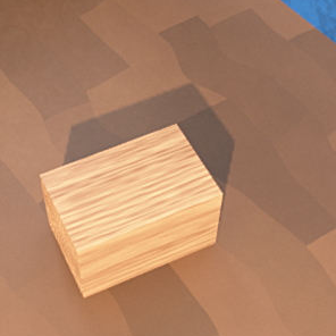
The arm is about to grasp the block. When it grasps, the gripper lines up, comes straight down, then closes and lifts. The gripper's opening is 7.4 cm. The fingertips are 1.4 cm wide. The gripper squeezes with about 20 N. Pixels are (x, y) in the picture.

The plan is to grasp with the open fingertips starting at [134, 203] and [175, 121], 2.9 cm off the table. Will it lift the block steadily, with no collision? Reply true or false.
false
